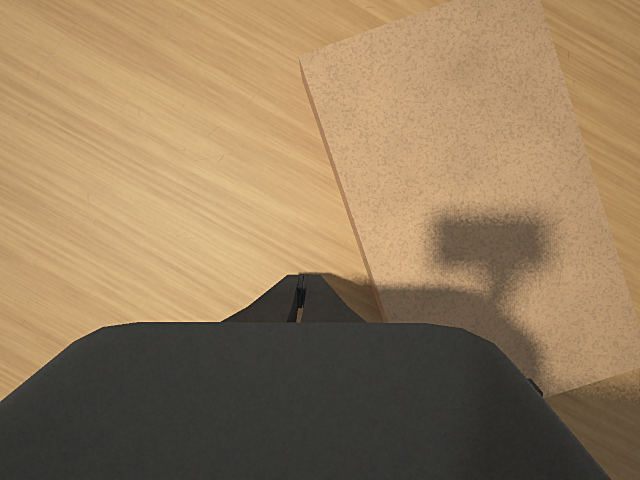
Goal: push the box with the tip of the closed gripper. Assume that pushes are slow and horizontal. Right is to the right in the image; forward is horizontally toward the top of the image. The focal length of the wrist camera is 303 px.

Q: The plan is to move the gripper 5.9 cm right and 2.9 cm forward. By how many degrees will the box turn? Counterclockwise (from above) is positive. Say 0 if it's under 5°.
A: 0
